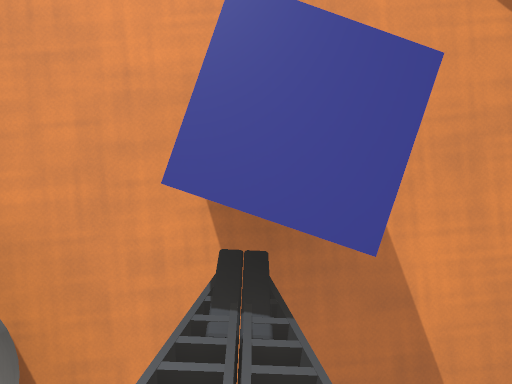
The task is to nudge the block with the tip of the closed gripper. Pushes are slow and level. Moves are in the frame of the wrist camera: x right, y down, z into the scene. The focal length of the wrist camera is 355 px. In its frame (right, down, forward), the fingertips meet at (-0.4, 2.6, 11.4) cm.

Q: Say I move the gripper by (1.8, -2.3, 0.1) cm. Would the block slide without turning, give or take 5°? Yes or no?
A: No

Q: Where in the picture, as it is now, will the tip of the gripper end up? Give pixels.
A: (297, 201)

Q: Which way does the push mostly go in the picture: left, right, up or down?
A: up

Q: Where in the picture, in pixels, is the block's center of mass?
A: (285, 142)

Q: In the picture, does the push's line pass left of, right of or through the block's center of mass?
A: Right of it

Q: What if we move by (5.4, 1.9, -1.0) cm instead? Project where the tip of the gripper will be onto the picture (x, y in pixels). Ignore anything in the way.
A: (425, 346)

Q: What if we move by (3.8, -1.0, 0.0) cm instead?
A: (362, 243)
